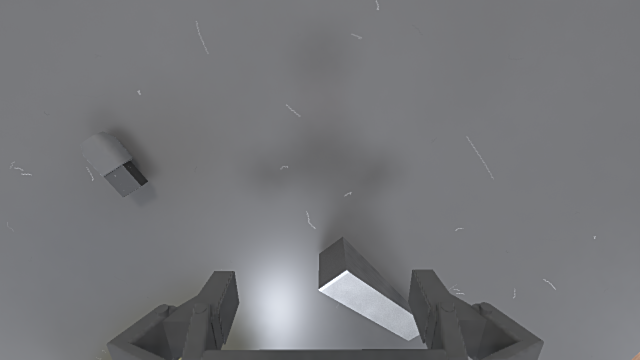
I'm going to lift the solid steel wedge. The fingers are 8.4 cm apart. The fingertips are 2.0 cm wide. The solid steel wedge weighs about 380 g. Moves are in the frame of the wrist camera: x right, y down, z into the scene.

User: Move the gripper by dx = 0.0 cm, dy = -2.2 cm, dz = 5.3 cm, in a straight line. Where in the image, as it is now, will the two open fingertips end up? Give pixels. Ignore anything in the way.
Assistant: (260, 225) and (385, 224)

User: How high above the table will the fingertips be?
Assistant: 0.6 cm

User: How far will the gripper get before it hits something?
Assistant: All the way
